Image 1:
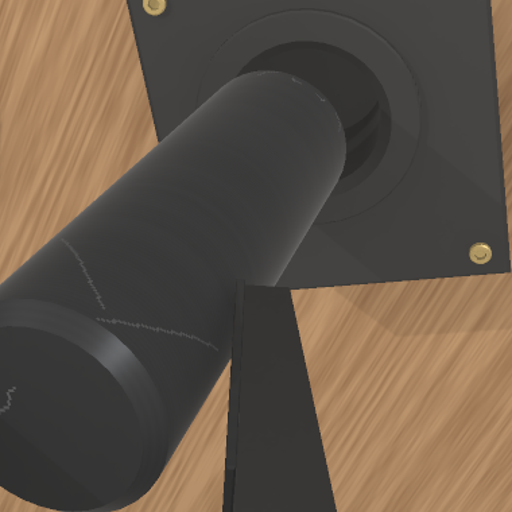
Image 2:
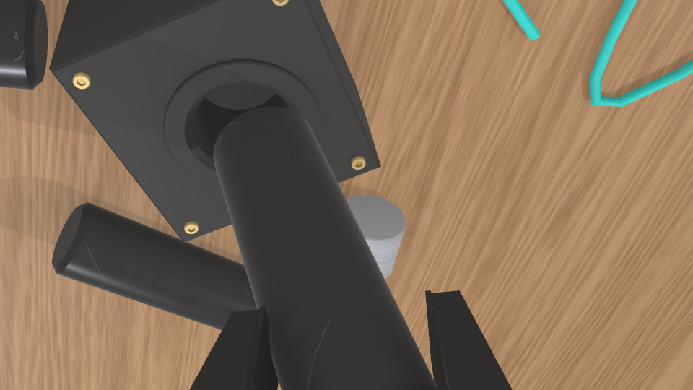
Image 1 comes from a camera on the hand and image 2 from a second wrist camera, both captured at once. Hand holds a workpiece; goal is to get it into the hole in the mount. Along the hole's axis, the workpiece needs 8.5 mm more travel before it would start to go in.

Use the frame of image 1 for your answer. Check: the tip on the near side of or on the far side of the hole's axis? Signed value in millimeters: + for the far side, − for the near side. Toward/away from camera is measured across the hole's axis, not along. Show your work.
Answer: Image 1: tip at (275, 139), hole at (306, 123)
Image 2: tip at (263, 145), hole at (244, 131)
Let g be the gap along the axis, d the offset away from image 1's camera, and s the offset to the right in image 1
s ≈ -4.5 mm
In image 1 it looks 4.2 mm out along the axis: 0.36 g + 0.93 d + 0.03 s = 4.2
In image 2 it looks 4.1 mm out along the axis: 0.58 g - 0.81 d - 0.05 s = 4.1
Solving: g = 8.6 mm, d = 1.3 mm
=> 1.3
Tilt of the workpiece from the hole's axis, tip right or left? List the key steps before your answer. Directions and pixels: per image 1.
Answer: Tip at (275, 139)
50 mm back along its center line: (173, 262)
If it were straight, that would be at (229, 277)
The difference has a component of 58.0 px left
At about 7.48 px/mm, that's 58.0 / 7.48 = 7.8 mm
Its rear end leans asin(7.8 / 50) = 9° that way, so its tip points right
=> right
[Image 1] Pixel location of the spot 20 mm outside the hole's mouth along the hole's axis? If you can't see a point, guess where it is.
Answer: (295, 165)
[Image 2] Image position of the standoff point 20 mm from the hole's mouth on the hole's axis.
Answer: (248, 179)
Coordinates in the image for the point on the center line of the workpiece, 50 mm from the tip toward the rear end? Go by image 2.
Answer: (317, 284)
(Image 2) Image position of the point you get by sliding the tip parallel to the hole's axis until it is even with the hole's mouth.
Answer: (260, 126)
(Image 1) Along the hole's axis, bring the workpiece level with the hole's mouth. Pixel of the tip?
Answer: (281, 122)
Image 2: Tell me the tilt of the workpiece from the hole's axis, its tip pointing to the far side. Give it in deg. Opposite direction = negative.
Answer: 0
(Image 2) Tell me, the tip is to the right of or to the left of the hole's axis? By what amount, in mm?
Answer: right, 4.5 mm
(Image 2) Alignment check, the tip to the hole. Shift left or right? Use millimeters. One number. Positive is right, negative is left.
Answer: -4.5
